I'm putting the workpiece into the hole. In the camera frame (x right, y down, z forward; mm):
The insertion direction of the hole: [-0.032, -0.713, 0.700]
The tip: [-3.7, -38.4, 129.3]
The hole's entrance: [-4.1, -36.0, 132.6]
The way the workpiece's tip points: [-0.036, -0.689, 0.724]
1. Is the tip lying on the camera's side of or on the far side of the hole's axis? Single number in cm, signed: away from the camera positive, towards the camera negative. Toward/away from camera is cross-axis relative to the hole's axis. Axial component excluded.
-0.40
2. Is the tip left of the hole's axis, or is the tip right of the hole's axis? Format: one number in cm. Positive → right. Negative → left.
0.04
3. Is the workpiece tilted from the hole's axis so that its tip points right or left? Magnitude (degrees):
0°
